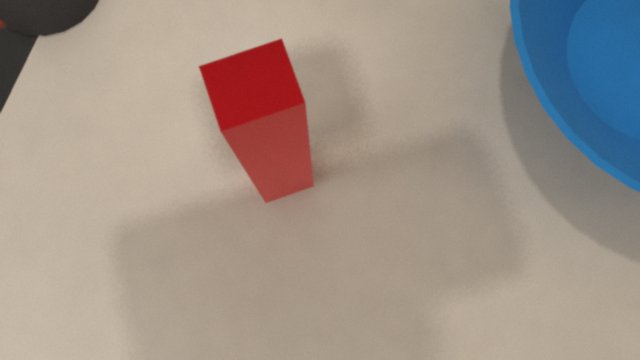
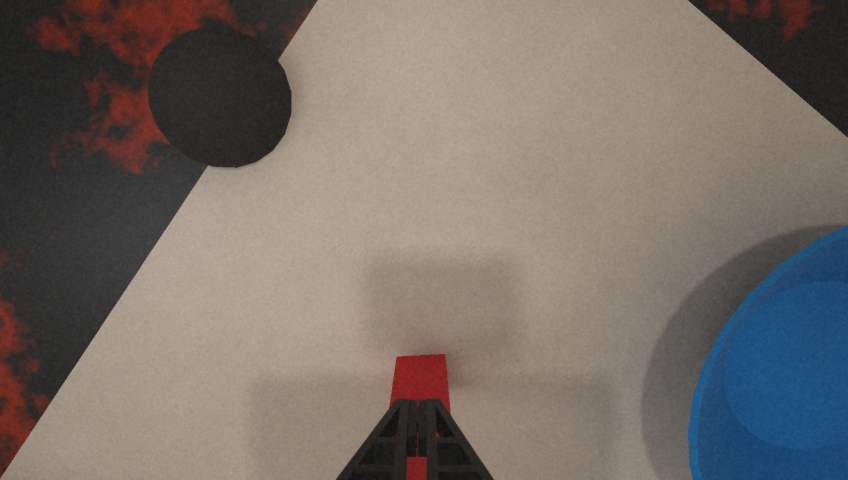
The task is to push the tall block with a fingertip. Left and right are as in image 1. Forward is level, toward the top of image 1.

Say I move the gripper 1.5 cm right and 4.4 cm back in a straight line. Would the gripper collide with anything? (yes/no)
yes
